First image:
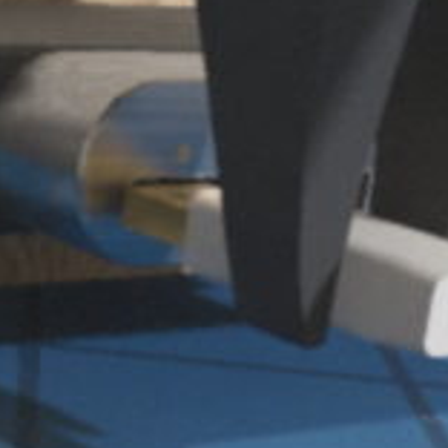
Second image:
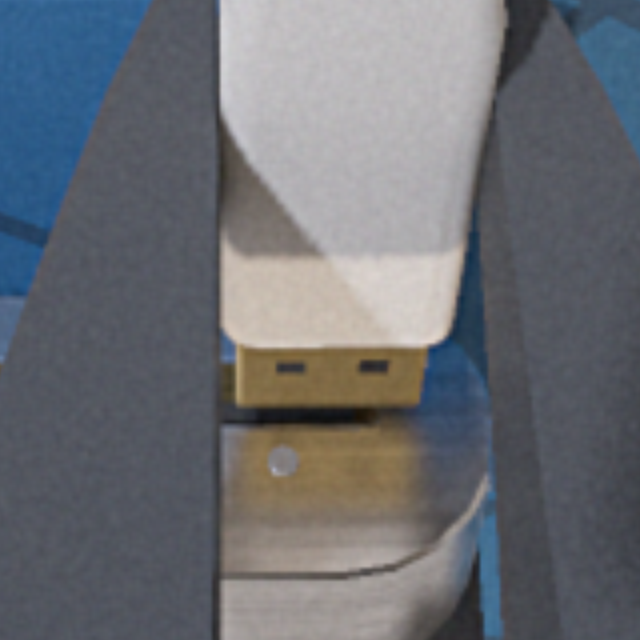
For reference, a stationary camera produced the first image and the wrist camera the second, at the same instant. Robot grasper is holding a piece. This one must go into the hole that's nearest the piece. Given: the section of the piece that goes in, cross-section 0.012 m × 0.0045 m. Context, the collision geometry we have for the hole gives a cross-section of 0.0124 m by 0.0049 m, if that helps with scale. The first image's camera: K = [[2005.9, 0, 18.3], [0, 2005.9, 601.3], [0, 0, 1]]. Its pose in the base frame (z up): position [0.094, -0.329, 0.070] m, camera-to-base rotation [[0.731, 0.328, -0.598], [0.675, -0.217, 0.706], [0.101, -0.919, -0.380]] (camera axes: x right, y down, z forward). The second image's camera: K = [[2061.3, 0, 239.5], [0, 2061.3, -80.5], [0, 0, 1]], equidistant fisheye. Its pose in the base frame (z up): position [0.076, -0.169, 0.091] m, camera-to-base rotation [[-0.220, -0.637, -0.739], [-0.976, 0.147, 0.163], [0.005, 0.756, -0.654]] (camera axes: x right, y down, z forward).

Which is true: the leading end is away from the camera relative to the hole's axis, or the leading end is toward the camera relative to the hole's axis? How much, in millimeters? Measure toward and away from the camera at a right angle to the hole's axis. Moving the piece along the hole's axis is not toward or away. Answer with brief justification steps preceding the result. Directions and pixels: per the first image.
The first image: leading end at [164, 204], hole at [175, 199]
The second image: leading end at [327, 378], hole at [281, 393]
Let g be the gap along the axis, d the offset away from the first image's camera, and s the offset downward in the first image
s ≈ 1.0 mm
In the first image it looks -0.9 mm out along the axis: 0.67 g + 0.75 d = -0.9
In the second image it looks 3.0 mm across the axis (right is positive): -0.97 d + 0.25 s = 3.0
Solving: g = 1.8 mm, d = -2.8 mm
Answer: toward, 2.8 mm

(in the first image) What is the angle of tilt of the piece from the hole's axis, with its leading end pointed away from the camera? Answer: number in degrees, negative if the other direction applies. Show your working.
If it were straight, the piece would be seen about 42° from end-on
It's seen about 41° from end-on
Its back end leans 42 - 41 = 1° toward the camera, so its leading end points away from the camera
Answer: +1

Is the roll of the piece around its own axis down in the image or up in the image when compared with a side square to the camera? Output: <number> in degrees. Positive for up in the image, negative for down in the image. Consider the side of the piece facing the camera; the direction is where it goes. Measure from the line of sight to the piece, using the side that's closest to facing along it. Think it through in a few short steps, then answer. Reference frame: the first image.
Across its leading end, its midline runs from [162, 224] to [167, 184]
Square to the camera, that would run from [158, 223] to [171, 185]
So it's rolled about 16° down in the image
Answer: -16

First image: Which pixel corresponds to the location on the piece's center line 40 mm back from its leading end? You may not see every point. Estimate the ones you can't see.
[415, 292]

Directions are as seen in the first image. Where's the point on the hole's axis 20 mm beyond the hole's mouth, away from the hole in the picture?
[292, 240]

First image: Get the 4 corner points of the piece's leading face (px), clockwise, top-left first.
[125, 186], [208, 183], [203, 222], [120, 226]

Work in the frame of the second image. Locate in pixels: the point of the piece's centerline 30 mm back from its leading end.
[349, 119]

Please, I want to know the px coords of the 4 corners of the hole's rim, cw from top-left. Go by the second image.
[189, 362], [372, 360], [375, 423], [189, 425]

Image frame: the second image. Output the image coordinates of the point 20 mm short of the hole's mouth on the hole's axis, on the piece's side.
[285, 235]

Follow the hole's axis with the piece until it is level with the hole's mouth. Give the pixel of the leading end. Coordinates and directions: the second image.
[326, 390]

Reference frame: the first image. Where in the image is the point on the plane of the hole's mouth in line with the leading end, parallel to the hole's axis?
[154, 201]
